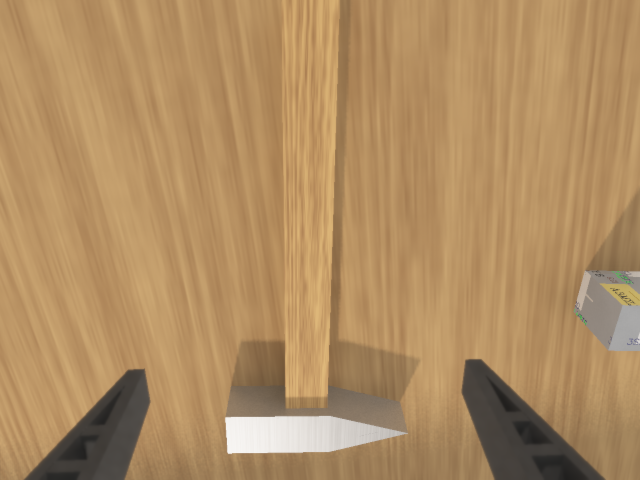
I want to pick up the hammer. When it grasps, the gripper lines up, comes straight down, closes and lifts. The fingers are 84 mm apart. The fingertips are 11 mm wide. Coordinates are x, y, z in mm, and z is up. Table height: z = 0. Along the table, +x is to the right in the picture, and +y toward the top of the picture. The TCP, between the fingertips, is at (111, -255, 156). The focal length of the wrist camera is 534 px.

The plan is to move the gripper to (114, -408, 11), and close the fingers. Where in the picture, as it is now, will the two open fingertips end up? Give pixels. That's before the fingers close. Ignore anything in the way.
(242, 431) and (376, 427)

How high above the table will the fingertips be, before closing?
11 mm

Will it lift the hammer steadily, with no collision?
No

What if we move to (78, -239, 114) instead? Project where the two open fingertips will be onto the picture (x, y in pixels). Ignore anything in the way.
(68, 263) and (330, 257)

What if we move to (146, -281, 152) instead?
(284, 446) and (567, 436)

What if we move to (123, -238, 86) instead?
(221, 226) and (446, 221)

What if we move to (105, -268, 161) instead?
(122, 439) and (439, 428)

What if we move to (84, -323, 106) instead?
(132, 445) and (343, 438)
